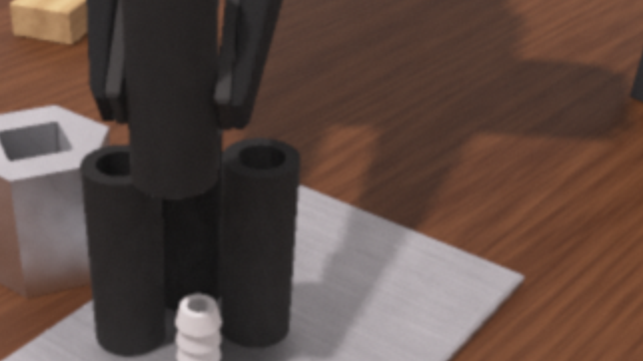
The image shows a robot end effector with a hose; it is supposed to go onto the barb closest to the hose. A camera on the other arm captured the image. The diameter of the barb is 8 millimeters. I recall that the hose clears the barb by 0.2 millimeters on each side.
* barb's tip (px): (198, 305)
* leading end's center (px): (174, 177)
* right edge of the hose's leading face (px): (217, 176)
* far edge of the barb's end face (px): (198, 294)
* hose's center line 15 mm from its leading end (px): (172, 88)
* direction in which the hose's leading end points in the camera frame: [0.00, 0.79, 0.61]
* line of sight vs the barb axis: 51.6°
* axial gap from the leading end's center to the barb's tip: 26.9 mm
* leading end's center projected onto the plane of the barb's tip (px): (177, 312)
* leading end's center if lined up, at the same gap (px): (197, 170)

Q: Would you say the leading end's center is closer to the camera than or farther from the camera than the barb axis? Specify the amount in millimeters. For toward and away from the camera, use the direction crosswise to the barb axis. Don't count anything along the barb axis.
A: 1.8 mm closer

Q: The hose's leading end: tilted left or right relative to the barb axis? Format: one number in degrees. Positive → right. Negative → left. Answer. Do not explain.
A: 0.1

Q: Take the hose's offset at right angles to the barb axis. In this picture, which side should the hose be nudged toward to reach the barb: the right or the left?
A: It should be nudged toward the right.

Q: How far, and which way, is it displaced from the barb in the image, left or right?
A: 3.6 mm left
